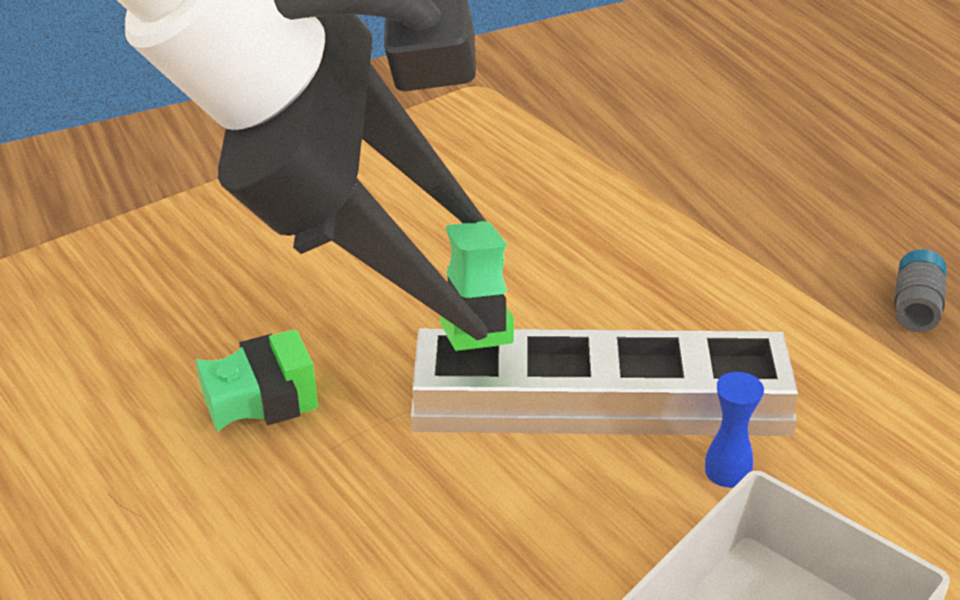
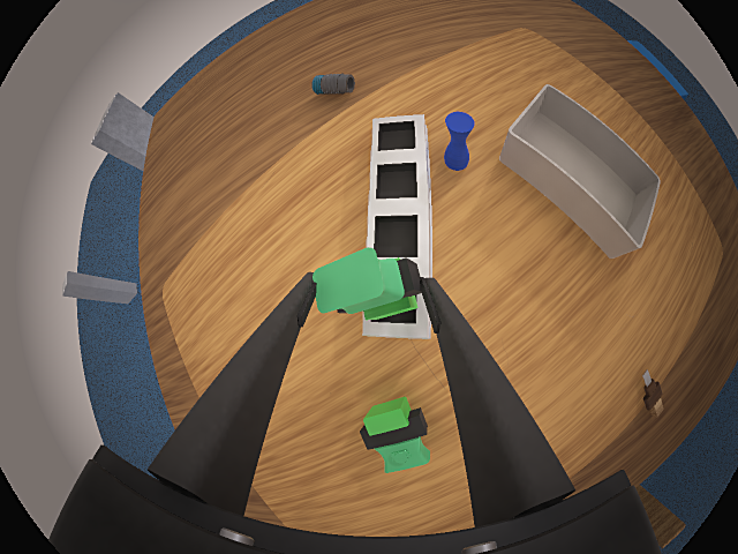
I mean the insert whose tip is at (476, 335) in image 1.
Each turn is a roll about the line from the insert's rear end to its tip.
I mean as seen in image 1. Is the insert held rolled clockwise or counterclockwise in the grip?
Counterclockwise

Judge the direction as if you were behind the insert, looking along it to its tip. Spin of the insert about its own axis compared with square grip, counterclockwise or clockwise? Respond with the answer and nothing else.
Counterclockwise

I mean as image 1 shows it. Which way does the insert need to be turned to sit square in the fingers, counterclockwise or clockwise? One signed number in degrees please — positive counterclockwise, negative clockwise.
-17

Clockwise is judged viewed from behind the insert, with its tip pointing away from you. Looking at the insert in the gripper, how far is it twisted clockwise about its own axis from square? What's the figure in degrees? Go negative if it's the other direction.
-17
